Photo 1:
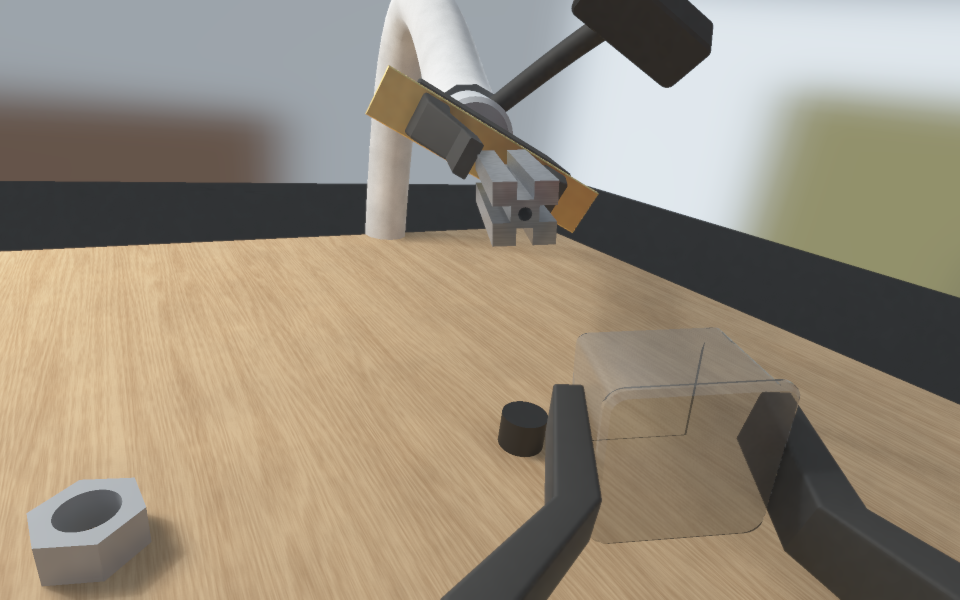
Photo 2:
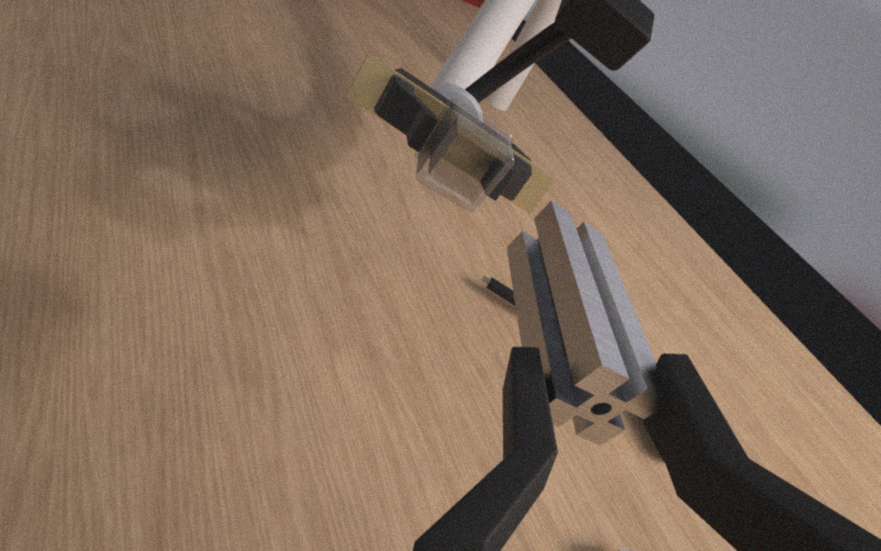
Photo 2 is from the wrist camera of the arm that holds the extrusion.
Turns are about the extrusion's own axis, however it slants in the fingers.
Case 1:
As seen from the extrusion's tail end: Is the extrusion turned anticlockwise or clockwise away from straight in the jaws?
Clockwise
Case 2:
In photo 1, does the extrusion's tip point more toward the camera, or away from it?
Toward
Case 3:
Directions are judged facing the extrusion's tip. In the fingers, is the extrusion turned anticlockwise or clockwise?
Anticlockwise
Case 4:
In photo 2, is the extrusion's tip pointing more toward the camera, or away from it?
Away
